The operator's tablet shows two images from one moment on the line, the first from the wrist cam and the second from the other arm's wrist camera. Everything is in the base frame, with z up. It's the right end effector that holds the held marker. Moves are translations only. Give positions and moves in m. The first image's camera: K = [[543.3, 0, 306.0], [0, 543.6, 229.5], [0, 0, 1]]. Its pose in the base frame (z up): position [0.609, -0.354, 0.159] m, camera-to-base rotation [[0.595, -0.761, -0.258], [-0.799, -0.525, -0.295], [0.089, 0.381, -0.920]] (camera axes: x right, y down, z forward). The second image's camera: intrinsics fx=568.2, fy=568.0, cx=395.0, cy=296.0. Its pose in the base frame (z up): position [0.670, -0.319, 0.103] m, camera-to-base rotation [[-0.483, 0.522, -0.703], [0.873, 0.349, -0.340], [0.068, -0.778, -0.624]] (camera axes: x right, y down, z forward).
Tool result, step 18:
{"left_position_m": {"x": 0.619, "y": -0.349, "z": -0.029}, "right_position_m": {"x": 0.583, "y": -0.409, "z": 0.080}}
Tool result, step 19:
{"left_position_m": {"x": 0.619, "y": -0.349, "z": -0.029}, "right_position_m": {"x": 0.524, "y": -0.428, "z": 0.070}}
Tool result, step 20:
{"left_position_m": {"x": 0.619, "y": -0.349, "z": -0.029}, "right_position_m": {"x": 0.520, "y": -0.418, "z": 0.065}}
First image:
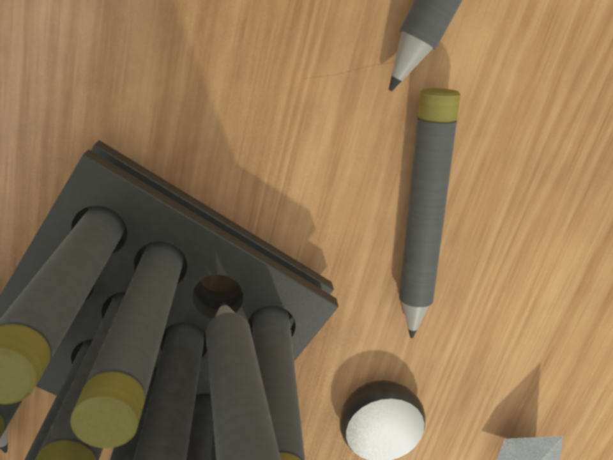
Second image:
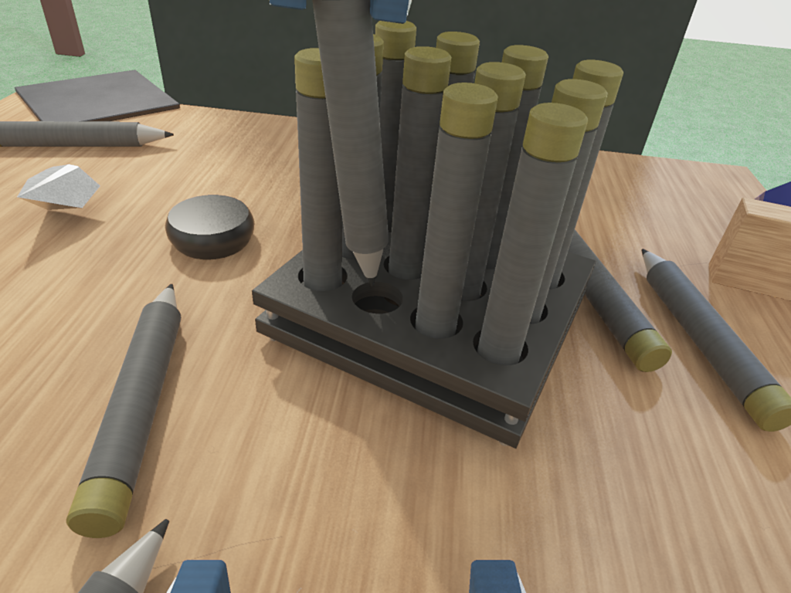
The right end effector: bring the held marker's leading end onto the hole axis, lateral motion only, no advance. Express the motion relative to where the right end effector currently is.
{"x": -0.002, "y": 0.002, "z": 0.000}

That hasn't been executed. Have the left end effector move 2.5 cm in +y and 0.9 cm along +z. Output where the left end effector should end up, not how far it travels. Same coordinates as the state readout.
{"x": 0.619, "y": -0.324, "z": -0.020}
